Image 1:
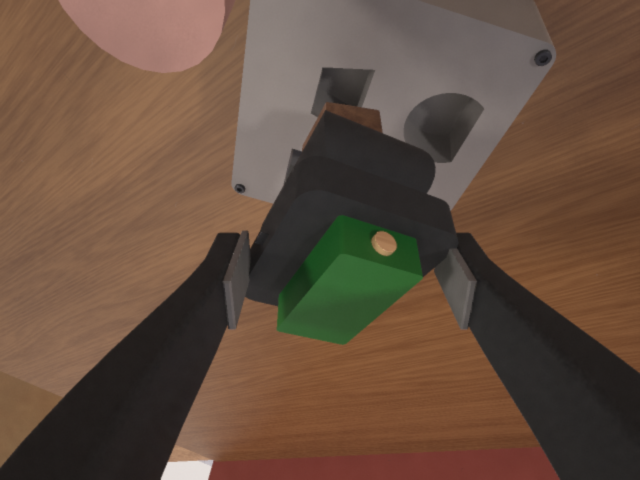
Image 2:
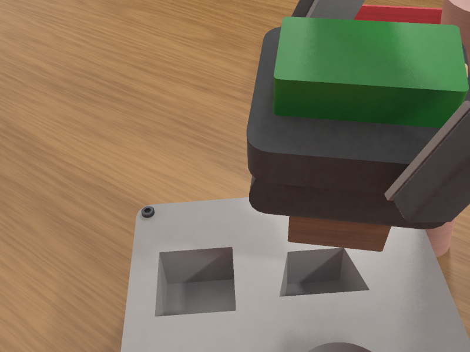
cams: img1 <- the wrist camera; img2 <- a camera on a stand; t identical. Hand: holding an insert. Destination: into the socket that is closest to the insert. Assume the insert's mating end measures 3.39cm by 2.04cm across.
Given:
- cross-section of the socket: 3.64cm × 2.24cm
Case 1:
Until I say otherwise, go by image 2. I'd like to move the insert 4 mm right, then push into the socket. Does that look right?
No. That move goes the wrong way. Swing the insert's tail end 2.4 degrees left and 8.7 degrees farther from the camera, pivoting on its leading end. Turn it 11.8 degrees counterclockwise, as seen from its tail end. Move the insert 4 mm left. Then push it straight in.
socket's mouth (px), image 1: (339, 98)
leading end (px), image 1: (336, 131)
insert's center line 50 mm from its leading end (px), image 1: (339, 223)
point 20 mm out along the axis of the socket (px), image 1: (333, 123)
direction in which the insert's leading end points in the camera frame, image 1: [0.00, -0.78, 0.63]
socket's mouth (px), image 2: (319, 270)
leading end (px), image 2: (335, 224)
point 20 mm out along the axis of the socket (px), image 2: (322, 240)
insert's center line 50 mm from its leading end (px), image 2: (352, 135)
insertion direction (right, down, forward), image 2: [0.06, 0.72, 0.69]
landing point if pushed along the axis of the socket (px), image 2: (329, 273)
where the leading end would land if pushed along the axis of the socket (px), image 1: (344, 92)

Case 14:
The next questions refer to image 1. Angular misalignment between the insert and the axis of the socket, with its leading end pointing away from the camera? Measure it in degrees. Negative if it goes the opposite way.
-0.5
